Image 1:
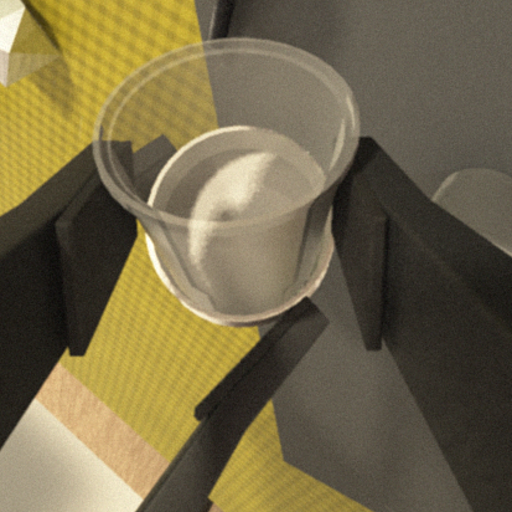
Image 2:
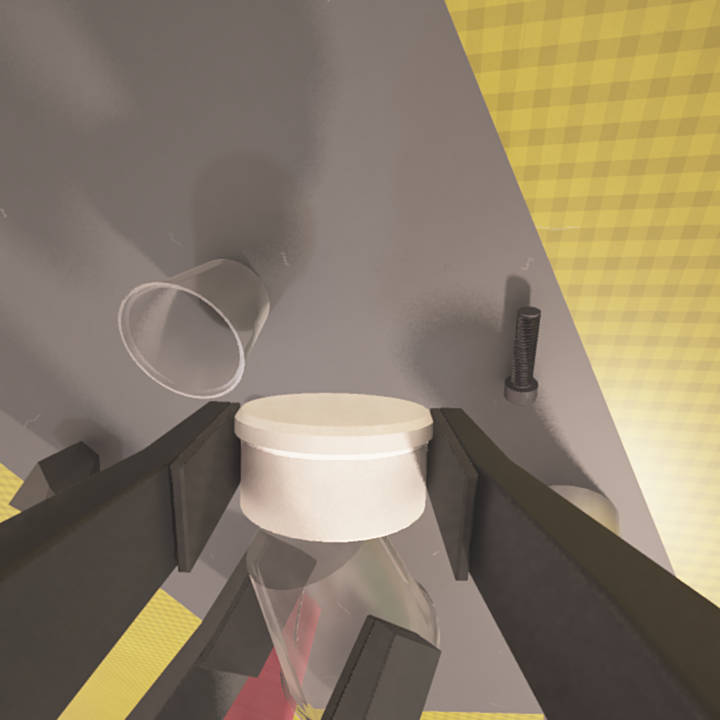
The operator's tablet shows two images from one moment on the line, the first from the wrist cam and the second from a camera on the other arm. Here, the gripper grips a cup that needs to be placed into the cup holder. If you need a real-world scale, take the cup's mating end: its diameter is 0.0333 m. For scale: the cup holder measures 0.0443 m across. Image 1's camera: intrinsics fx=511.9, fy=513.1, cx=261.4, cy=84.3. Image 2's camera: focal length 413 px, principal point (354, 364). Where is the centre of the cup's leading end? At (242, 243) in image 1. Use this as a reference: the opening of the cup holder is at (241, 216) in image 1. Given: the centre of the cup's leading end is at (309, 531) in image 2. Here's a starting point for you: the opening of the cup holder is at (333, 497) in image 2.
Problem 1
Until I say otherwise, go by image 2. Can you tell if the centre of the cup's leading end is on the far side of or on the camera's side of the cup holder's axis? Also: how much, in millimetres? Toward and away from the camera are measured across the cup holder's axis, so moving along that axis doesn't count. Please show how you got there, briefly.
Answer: Leading end at (309, 531), cup holder at (333, 497)
Gap along the axis ≈ 7.2 mm
Pushed straight in, it lands at (309, 503)
Its miss has a component of 6.3 px towards the camera
Scale that way ≈ 1.57 px/mm
Offset = 6.3 / 1.57 = 4.0 mm
Final answer: Camera's side, 4.0 mm
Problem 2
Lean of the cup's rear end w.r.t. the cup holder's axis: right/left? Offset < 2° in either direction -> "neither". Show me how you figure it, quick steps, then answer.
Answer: Leading end at (309, 531)
30 mm back along its center line: (347, 614)
If it were straight, that would be at (306, 644)
The difference has a component of 40.8 px right
At about 3.77 px/mm, that's 40.8 / 3.77 = 10.8 mm
Its rear end leans asin(10.8 / 30) = 21° that way, so its leading end points left
Final answer: Right
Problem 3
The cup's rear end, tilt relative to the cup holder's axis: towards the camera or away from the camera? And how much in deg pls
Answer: Away, 14°
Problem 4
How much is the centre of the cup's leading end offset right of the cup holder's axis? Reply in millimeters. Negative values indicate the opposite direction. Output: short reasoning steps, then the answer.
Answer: Leading end at (309, 531), cup holder at (333, 497)
Gap along the axis ≈ 7.2 mm
Pushed straight in, it lands at (309, 503)
Its miss has a component of 23.8 px left
Scale that way ≈ 3.93 px/mm
Offset = 23.8 / 3.93 = 6.1 mm
Final answer: -6.1
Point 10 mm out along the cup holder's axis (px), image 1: (239, 208)
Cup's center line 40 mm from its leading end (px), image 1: (226, 114)
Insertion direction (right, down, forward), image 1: [0.00, 0.41, 0.91]
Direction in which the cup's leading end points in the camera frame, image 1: [0.04, 0.76, 0.65]
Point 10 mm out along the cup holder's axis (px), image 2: (332, 534)
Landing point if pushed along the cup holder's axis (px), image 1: (243, 246)
